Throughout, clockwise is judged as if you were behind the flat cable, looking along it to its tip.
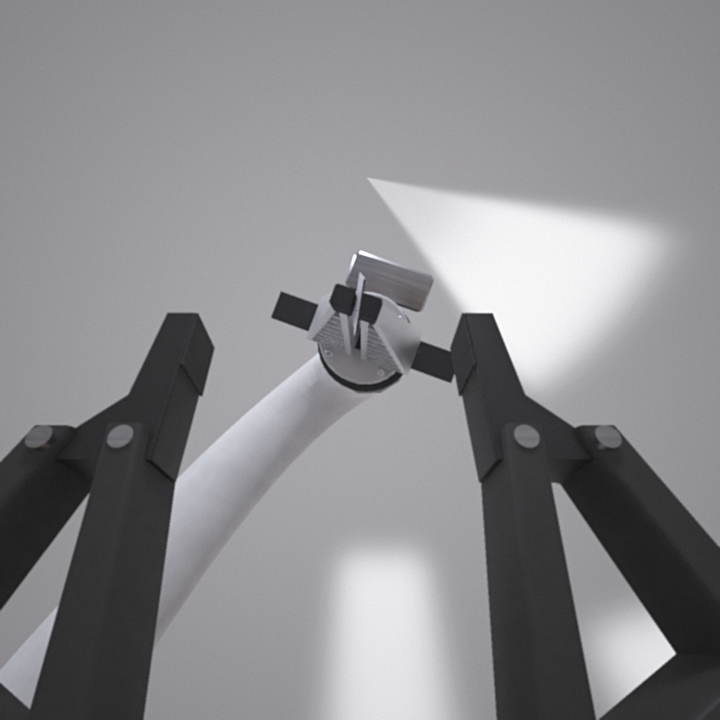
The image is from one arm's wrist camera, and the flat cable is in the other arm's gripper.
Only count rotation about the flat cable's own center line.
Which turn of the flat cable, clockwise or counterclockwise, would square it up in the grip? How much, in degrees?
counterclockwise, 10°

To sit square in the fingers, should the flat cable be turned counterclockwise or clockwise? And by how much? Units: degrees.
counterclockwise, 10°

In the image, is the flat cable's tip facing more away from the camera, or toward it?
toward
